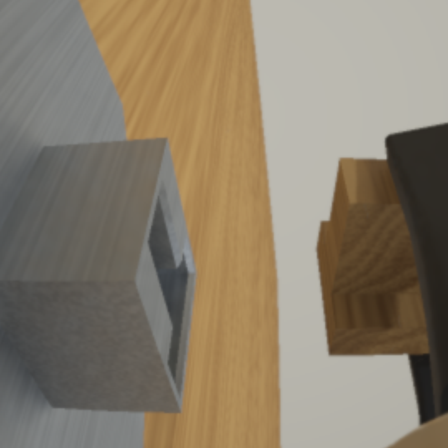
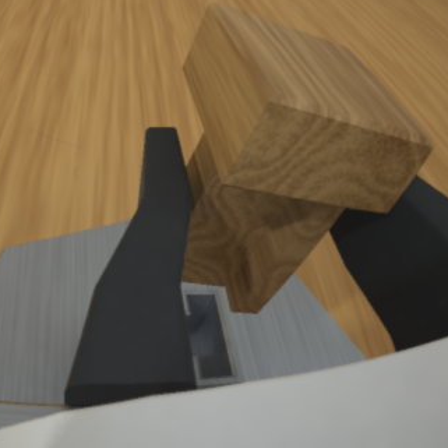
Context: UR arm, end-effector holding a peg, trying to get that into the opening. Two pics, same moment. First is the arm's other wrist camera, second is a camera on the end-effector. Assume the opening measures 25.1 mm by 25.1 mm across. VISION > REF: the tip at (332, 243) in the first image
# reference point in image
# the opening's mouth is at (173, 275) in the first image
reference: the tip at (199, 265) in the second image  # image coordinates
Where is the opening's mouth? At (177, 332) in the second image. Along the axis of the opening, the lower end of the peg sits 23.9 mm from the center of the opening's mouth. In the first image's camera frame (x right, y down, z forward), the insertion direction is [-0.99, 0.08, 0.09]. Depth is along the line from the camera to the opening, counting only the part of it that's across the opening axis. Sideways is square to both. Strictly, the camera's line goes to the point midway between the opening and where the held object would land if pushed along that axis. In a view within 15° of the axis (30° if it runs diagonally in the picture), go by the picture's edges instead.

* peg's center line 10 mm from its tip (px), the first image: (397, 244)
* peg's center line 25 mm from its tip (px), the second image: (255, 180)
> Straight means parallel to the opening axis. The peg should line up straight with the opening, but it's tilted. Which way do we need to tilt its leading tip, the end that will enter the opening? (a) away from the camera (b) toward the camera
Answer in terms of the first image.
a
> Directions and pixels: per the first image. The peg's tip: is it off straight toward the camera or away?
Toward, by 6°.
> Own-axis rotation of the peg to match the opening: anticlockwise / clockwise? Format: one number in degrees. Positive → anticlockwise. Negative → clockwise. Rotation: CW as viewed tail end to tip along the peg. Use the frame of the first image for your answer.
1
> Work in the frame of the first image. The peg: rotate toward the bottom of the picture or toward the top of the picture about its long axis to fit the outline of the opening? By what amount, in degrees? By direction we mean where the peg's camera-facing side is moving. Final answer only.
1 degree down
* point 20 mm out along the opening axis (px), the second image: (203, 286)
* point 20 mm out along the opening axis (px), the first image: (308, 268)
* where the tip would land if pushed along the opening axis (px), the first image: (173, 253)
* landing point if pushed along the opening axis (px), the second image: (169, 322)
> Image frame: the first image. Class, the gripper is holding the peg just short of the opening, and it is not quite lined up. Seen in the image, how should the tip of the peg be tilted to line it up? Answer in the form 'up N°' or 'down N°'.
down 6°
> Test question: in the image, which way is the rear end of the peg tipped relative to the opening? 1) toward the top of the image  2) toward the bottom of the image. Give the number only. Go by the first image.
2
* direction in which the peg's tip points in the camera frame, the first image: [-1.00, -0.05, 0.01]
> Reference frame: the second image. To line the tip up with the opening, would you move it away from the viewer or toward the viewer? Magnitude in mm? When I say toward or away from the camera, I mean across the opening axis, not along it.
2 mm toward
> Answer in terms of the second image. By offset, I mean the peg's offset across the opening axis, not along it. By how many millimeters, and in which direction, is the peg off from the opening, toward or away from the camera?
2 mm away from the camera
